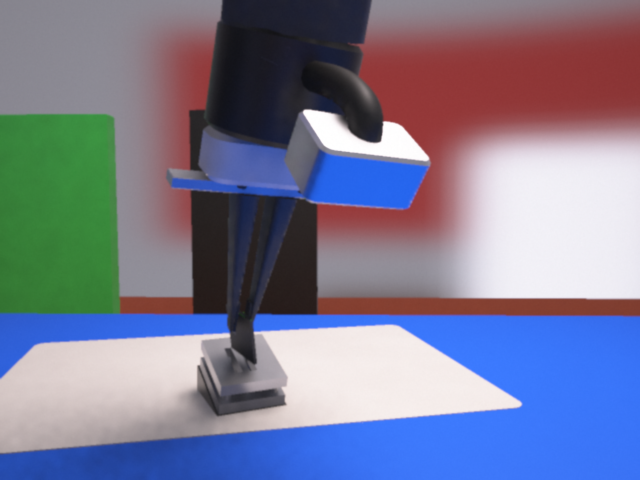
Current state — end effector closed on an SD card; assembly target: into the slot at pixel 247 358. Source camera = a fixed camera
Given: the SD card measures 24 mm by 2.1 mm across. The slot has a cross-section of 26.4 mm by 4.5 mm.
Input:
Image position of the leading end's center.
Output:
x=244, y=355
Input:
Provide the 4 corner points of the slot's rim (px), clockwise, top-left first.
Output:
x=237, y=346, x=244, y=346, x=257, y=369, x=250, y=370
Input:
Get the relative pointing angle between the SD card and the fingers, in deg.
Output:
15 deg
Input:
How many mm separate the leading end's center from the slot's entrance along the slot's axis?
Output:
3.3 mm
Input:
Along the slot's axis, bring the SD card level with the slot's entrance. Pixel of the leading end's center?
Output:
x=243, y=360
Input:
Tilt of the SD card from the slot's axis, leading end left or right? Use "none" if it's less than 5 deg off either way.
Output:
Right
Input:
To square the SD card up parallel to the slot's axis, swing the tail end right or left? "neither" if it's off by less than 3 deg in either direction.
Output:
Right
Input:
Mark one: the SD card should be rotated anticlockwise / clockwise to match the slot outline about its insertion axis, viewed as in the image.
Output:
clockwise
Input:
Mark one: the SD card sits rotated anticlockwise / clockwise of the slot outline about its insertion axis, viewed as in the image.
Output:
anticlockwise
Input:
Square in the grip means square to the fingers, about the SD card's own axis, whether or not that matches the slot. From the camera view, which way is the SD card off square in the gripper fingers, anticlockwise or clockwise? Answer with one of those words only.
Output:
anticlockwise
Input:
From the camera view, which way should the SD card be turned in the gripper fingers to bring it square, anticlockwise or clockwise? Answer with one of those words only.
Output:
clockwise
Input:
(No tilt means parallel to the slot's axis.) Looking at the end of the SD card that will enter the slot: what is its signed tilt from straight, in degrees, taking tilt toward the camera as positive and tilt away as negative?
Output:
-4°
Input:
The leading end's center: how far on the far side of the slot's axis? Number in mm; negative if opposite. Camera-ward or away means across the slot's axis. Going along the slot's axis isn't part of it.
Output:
-2.7
